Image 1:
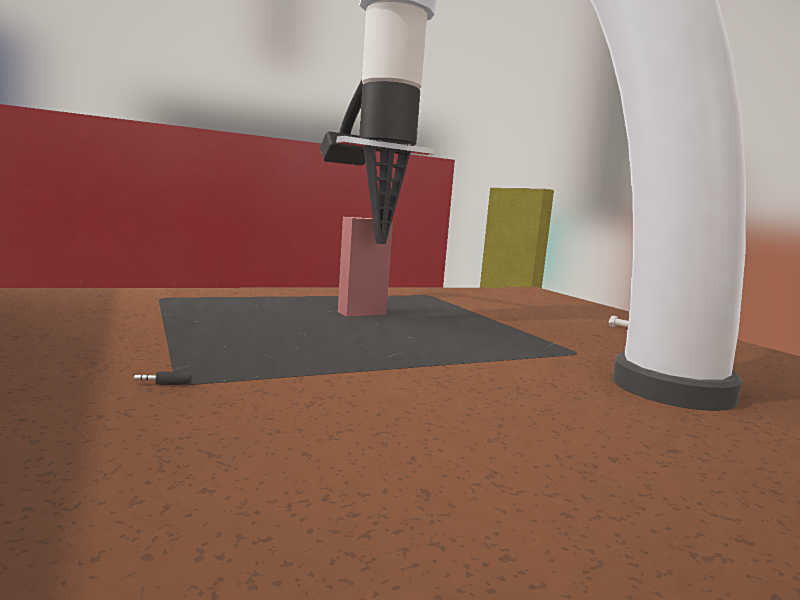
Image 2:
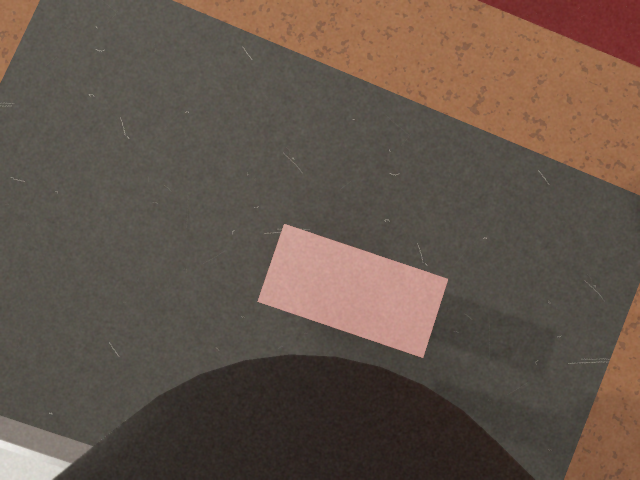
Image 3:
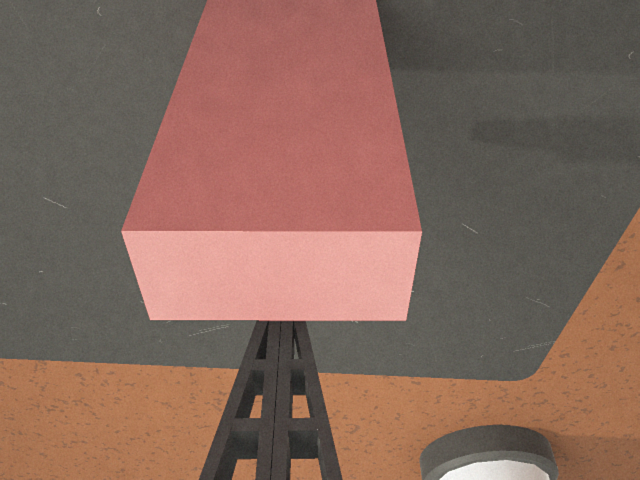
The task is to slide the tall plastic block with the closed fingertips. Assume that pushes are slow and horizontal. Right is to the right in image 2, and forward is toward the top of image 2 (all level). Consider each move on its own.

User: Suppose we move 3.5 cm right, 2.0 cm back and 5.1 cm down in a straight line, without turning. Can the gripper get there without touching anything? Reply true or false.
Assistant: true

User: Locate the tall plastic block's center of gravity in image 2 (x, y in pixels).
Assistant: (343, 283)

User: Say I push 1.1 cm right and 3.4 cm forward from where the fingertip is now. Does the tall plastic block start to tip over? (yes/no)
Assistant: yes

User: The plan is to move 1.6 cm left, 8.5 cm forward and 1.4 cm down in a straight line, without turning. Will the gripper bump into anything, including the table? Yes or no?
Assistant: Yes
